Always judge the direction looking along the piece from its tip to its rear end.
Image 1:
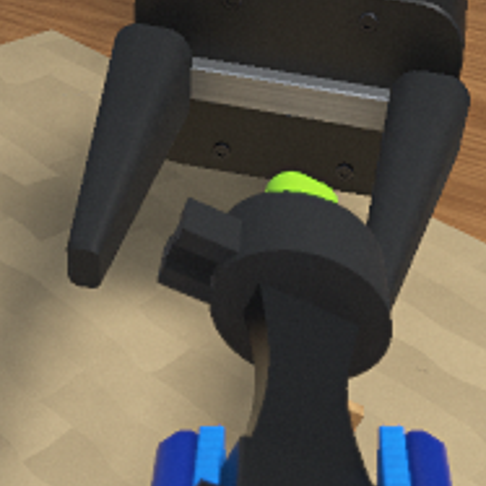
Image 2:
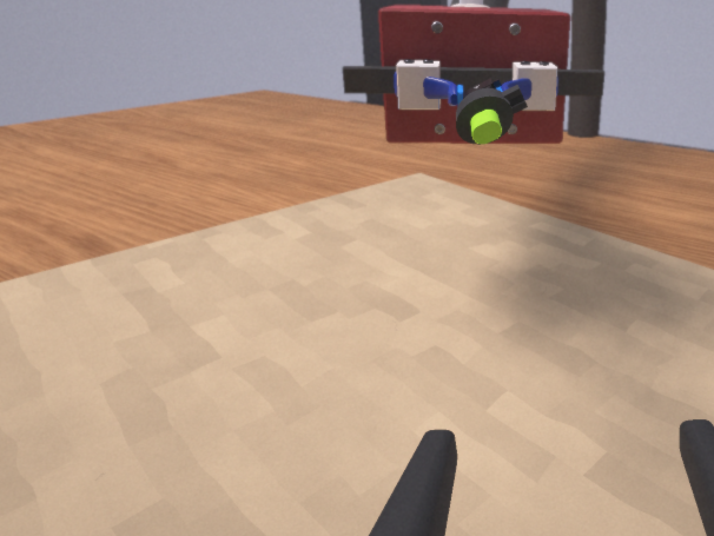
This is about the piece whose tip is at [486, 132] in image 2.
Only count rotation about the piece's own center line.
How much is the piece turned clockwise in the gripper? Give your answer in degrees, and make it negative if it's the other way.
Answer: -27
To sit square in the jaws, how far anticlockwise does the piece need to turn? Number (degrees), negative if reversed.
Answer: -27
